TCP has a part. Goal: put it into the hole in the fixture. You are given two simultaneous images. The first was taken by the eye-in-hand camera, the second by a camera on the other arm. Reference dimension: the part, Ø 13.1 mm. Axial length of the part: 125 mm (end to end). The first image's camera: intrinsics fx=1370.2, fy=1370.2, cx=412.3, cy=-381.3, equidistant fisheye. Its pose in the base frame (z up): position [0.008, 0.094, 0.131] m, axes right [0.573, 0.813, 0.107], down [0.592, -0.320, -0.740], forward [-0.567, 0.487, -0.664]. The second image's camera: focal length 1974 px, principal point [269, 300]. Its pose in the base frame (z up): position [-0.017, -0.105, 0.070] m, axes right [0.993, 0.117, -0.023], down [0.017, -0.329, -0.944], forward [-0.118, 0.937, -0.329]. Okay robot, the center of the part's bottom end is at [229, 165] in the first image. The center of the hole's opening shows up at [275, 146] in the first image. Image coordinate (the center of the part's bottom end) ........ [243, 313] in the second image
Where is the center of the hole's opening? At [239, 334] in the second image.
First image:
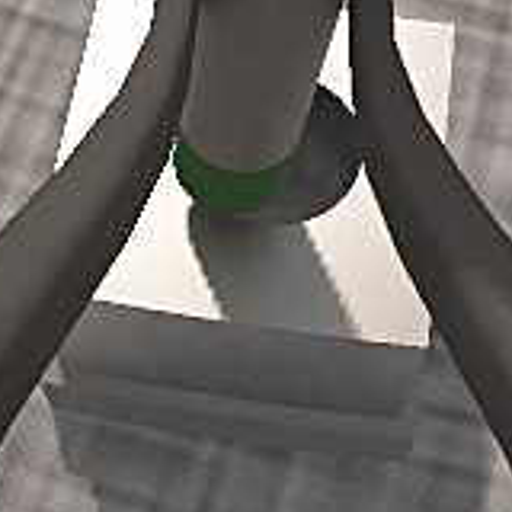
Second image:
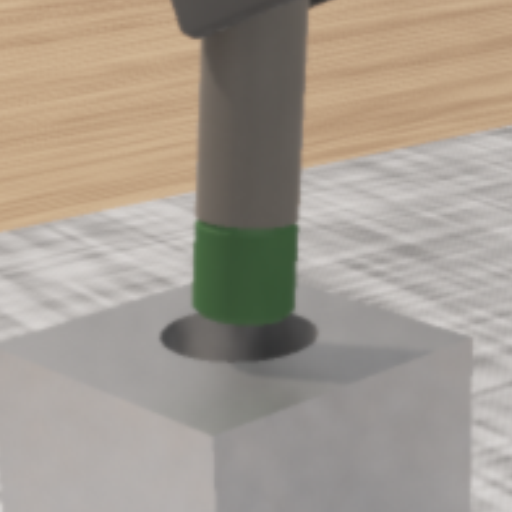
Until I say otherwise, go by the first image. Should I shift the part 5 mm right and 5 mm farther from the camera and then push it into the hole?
No. Tilt the part's top 6° left, pivoting on its leading end. Then make that move, and push it straight in.
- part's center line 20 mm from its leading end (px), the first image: [249, 85]
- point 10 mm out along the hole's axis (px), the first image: [278, 108]
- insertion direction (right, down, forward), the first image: [-0.11, 0.74, 0.66]
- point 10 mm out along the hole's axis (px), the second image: [236, 261]
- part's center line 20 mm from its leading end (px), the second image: [249, 158]
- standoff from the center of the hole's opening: 6 mm
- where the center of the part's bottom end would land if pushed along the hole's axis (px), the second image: [244, 354]
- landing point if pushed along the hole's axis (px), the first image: [229, 185]
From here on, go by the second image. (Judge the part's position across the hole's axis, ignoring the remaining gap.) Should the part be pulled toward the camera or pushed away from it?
pushed
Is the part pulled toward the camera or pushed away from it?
pulled
